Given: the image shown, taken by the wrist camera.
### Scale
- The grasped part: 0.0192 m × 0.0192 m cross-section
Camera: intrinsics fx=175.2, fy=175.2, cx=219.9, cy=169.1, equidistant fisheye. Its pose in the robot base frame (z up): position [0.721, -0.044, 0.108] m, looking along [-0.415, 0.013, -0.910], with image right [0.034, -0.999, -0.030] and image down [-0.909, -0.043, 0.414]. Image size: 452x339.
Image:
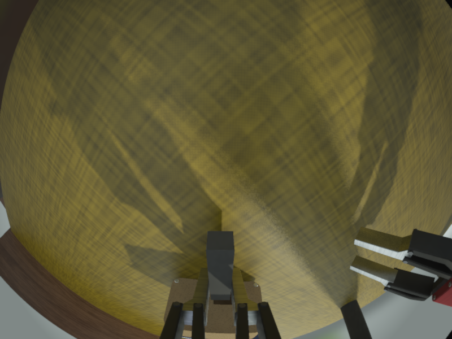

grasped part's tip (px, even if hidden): (220, 292)
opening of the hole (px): (223, 296)
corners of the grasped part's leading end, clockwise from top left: (211, 285), (228, 285), (229, 299), (211, 299)
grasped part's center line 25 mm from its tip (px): (220, 281)
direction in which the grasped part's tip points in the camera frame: [0.00, 0.91, 0.41]
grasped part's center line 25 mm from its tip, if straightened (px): (221, 281)
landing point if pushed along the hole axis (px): (219, 296)
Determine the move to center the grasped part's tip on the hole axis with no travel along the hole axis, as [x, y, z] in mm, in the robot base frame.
[0.0, -3.4, -0.1]
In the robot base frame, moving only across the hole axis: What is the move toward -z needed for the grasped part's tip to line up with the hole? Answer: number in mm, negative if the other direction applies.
0
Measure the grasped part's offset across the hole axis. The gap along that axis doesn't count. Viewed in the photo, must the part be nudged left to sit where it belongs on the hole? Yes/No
No
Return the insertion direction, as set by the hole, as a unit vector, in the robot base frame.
[-1.00, 0.01, 0.00]
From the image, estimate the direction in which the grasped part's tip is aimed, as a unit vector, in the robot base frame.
[-1.00, -0.03, 0.00]
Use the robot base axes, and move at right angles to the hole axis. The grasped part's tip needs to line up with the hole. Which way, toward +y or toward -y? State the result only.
-y
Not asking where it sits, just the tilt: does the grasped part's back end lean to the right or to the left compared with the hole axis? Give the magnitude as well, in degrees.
2.3° left
